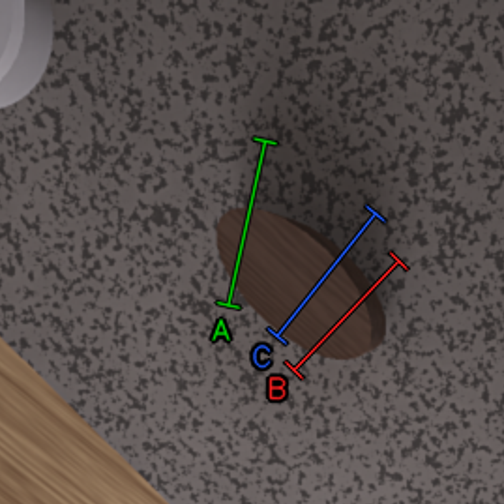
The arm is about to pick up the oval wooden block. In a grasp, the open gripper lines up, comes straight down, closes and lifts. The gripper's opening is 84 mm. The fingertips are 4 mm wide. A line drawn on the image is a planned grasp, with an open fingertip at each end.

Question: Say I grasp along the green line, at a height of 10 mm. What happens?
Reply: It slips out as the fingers close.
